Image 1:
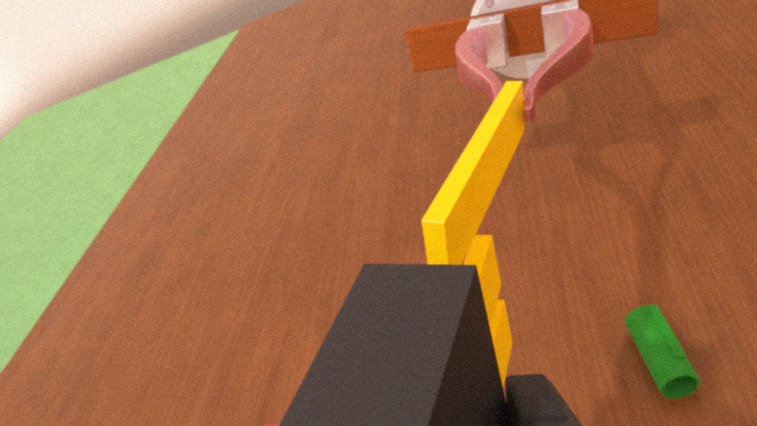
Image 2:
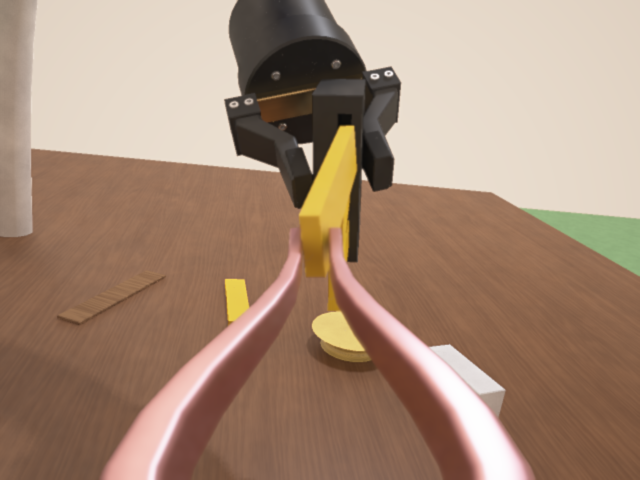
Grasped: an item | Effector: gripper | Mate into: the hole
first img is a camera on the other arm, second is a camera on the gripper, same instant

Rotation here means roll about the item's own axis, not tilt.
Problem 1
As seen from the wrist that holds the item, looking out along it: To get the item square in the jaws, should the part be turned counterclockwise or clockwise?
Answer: Clockwise
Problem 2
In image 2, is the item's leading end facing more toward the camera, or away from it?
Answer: Away
